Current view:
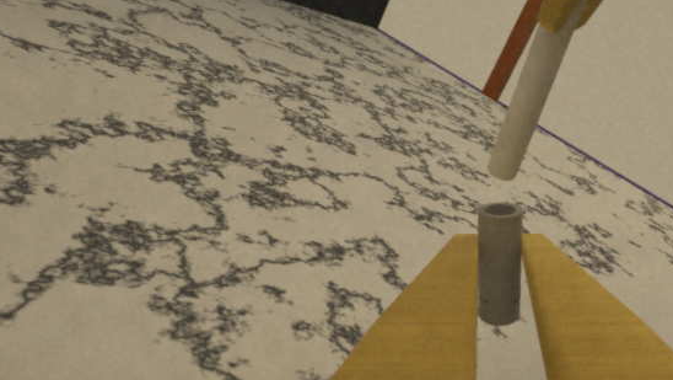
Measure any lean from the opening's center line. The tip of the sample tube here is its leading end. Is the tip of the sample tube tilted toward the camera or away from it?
away
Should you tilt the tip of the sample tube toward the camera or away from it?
toward
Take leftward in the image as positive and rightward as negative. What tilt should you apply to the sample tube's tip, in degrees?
-18°
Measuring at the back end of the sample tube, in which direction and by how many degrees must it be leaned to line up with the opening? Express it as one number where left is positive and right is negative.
+18°
